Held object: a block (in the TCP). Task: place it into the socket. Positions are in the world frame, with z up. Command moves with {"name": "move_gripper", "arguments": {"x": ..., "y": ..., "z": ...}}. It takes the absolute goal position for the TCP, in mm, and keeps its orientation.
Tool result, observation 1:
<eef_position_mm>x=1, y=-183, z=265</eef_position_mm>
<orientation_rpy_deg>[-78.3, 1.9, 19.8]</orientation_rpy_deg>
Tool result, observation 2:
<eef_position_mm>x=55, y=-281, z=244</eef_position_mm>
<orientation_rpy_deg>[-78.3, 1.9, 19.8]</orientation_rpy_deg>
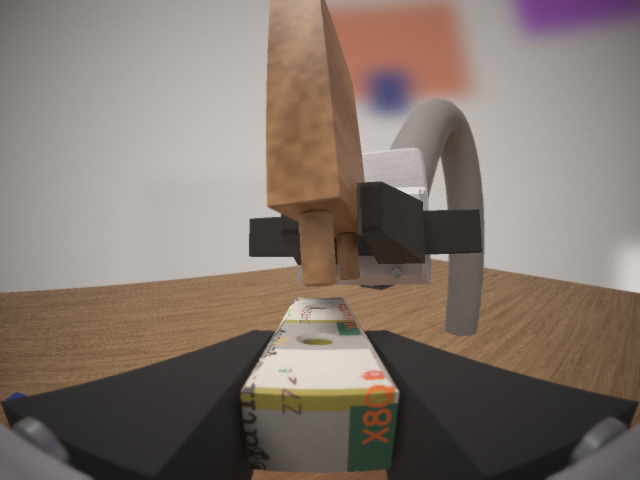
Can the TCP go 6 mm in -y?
{"name": "move_gripper", "arguments": {"x": 55, "y": -287, "z": 244}}

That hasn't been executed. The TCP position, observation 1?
x=1, y=-183, z=265
